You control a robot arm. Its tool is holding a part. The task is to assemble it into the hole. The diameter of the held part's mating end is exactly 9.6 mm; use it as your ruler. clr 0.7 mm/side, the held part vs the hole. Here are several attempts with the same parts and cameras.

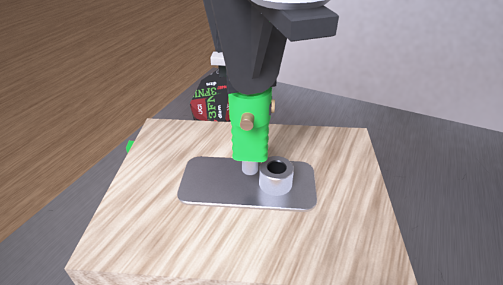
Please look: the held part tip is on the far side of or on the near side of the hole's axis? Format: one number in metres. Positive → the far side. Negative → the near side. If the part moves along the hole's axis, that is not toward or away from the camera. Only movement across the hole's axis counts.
-0.004

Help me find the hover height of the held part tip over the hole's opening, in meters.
0.000 m

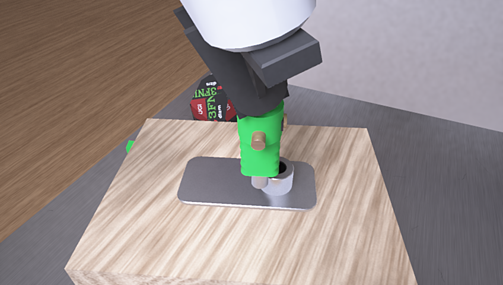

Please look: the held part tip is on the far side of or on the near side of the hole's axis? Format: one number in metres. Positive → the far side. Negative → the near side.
-0.015

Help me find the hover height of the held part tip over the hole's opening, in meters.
0.002 m

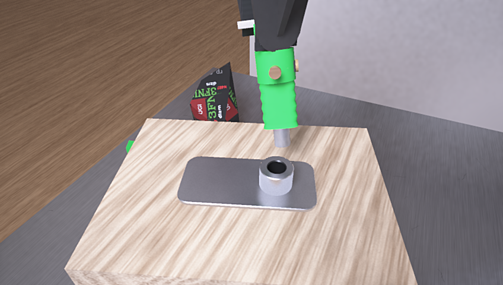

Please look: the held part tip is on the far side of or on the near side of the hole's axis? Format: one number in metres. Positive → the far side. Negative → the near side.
0.008

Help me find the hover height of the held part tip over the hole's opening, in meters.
0.011 m

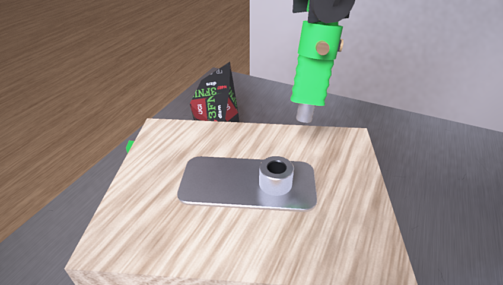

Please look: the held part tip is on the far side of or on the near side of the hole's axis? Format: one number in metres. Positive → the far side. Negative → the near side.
0.022

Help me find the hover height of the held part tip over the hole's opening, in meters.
0.021 m

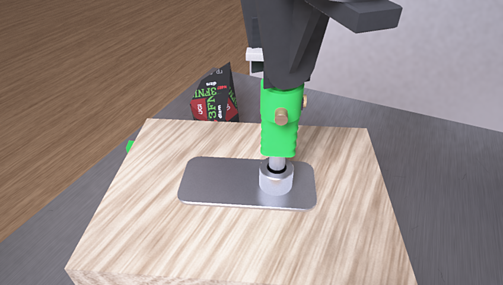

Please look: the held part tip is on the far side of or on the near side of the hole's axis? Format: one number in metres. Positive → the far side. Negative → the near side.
0.000

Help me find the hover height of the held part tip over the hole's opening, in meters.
0.001 m

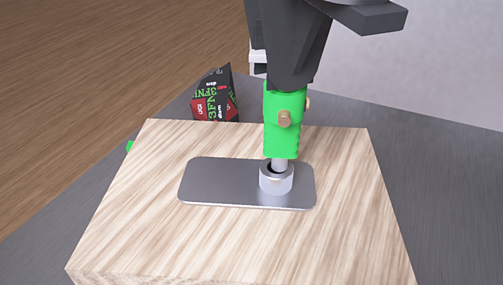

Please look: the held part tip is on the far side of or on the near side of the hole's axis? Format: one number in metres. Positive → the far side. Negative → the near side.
-0.001

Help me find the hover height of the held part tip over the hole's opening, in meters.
0.001 m

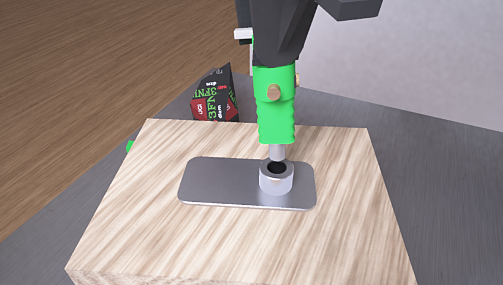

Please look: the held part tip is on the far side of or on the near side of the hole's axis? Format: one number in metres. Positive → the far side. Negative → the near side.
-0.002

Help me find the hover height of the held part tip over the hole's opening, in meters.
0.010 m

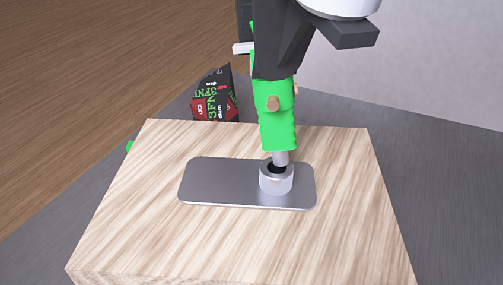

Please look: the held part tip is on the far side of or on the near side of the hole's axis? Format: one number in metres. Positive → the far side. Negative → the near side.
0.001

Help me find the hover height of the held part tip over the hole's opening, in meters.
0.003 m
